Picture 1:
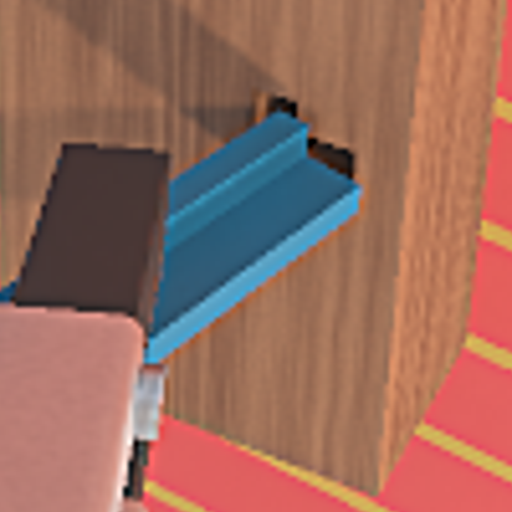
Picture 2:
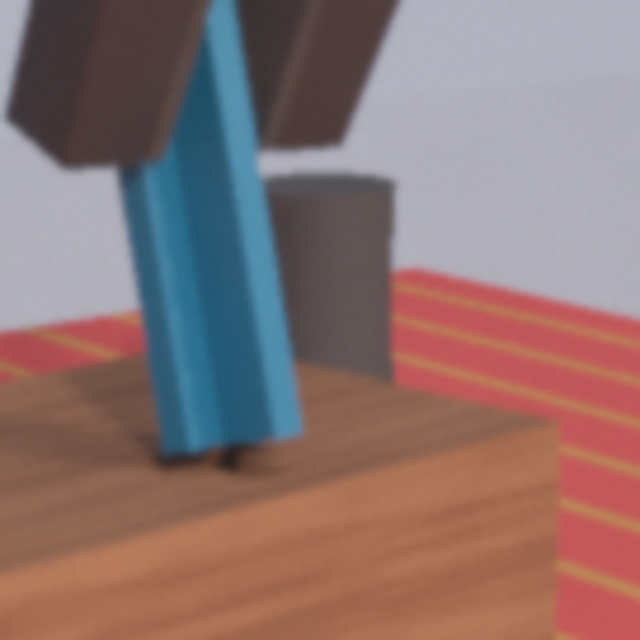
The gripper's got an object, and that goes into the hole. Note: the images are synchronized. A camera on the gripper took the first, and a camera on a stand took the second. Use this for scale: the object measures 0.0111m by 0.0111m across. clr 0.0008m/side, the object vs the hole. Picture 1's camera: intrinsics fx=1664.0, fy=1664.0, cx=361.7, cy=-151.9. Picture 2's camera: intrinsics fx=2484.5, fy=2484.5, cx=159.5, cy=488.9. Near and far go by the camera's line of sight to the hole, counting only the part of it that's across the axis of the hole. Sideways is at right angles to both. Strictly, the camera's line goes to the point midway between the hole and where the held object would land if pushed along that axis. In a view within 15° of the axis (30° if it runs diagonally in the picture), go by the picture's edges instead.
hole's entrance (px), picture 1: (301, 154)
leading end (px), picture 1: (317, 175)
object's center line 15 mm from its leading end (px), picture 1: (222, 242)
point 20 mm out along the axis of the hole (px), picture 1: (211, 260)
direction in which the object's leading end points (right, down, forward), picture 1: [0.60, -0.29, 0.74]
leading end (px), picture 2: (248, 439)
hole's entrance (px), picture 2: (224, 462)
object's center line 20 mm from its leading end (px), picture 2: (212, 220)
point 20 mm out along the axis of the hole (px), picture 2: (221, 246)
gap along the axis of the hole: 2.7 mm
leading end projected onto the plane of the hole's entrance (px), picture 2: (248, 468)
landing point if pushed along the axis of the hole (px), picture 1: (328, 162)
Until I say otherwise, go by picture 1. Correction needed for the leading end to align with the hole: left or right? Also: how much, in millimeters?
2.8 mm left
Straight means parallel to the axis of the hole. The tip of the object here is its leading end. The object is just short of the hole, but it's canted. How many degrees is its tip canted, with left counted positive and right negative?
-12°
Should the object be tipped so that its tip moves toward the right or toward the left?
Its tip should move toward the left.
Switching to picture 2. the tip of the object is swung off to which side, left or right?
right
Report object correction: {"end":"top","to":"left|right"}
{"end":"top","to":"right"}
